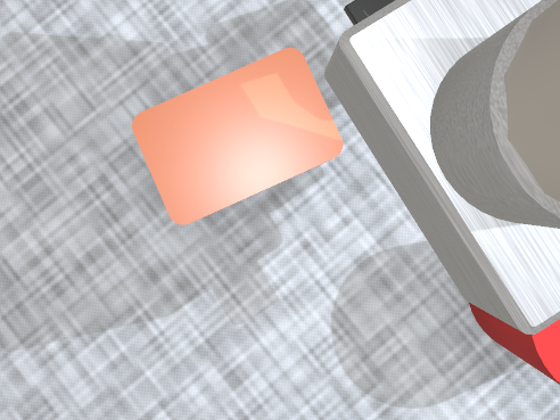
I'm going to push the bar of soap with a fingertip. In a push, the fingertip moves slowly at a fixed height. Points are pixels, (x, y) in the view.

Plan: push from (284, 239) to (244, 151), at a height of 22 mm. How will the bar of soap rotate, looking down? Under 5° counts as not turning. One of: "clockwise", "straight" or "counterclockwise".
straight

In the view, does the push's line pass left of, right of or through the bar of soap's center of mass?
Through it

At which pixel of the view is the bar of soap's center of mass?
(238, 137)

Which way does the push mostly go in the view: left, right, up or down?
up
